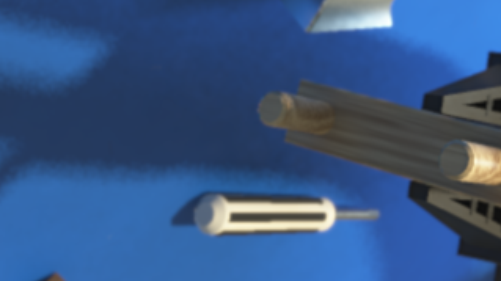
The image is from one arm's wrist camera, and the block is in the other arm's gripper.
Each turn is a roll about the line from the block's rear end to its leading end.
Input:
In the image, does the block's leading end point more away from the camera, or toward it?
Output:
Toward
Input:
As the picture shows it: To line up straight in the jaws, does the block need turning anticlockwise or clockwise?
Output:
Anticlockwise
